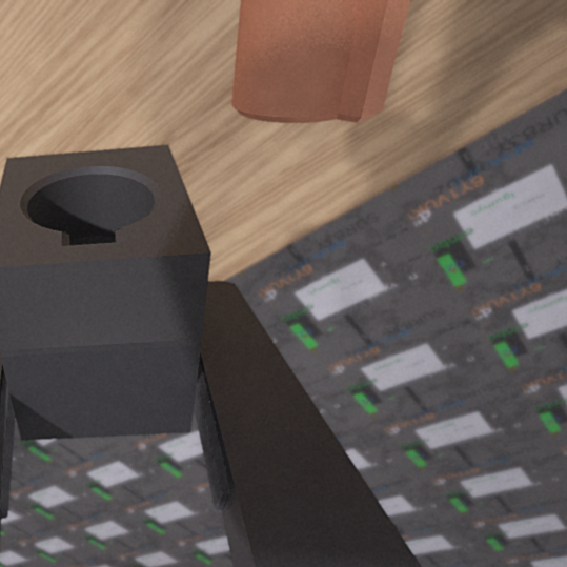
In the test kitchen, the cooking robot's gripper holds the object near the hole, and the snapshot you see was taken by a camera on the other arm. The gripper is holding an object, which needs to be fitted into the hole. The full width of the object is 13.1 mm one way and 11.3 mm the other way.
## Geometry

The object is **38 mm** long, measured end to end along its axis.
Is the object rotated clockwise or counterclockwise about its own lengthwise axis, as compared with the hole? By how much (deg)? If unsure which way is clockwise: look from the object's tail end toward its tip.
counterclockwise, 32°
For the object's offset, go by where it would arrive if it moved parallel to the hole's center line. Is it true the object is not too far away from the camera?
No
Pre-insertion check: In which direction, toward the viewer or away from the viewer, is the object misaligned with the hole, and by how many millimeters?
Away from the viewer, 8.0 mm
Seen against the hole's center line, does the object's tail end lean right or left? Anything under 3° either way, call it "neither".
neither
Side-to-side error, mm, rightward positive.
18.4 mm
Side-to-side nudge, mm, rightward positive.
-18.4 mm
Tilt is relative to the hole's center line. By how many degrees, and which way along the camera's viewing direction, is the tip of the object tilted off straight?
6° toward the camera
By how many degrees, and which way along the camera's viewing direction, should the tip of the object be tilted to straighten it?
6° away from the camera
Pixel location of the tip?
[293, 109]
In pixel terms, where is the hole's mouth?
[89, 196]
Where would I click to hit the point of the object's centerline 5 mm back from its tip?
[302, 50]
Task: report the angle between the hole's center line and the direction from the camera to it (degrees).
63°
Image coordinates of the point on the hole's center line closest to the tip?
[86, 142]
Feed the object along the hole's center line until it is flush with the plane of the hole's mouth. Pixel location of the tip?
[282, 162]
